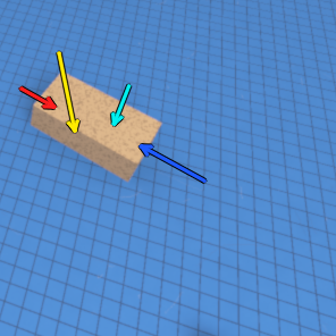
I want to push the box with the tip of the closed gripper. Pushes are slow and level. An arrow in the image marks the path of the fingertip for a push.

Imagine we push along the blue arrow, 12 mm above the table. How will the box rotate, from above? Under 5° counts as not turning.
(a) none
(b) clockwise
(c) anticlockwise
a

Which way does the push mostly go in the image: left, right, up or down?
left

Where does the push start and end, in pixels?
From (204, 180) to (141, 146)
